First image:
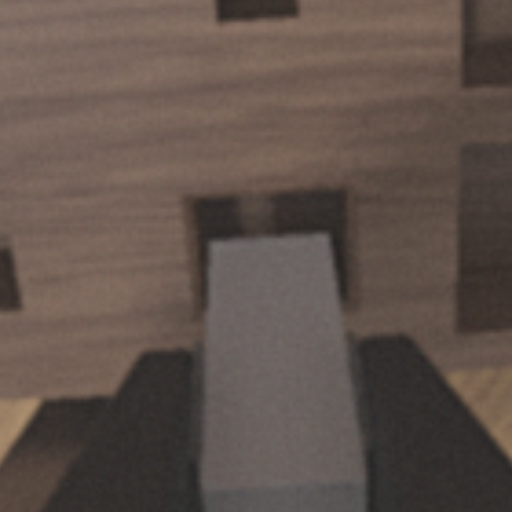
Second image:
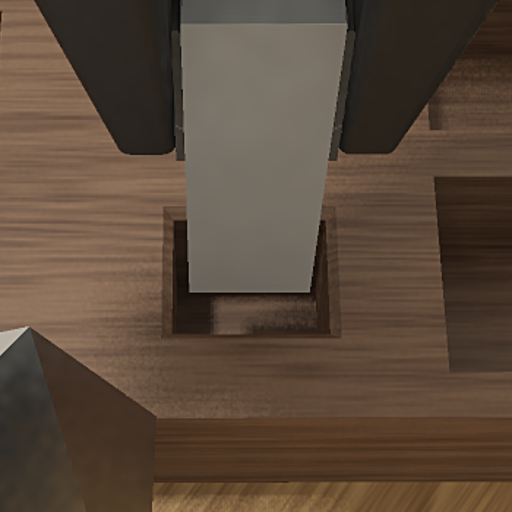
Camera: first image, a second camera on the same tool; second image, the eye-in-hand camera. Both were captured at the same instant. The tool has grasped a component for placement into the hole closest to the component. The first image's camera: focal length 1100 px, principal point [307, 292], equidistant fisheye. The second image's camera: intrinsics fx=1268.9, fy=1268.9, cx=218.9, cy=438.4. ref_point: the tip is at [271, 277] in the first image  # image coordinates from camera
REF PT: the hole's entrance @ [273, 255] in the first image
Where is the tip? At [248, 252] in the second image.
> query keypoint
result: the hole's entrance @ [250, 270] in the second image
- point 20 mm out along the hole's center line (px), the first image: [278, 333]
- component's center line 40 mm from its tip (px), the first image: [283, 467]
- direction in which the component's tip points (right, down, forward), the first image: [-0.06, -0.50, 0.86]
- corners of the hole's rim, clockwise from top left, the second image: [173, 214], [326, 214], [331, 329], [171, 329]
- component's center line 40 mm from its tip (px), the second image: [259, 45]
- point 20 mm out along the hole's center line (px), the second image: [255, 185]
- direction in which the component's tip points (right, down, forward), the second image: [-0.01, 0.39, 0.92]
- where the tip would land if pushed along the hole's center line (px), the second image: [247, 273]
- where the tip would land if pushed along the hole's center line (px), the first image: [270, 258]
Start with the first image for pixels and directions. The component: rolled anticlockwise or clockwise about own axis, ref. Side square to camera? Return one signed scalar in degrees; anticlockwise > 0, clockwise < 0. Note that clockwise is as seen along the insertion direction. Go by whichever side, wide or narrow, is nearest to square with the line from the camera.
1
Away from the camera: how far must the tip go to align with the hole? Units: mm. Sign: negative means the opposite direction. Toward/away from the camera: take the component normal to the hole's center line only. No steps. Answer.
-0.4
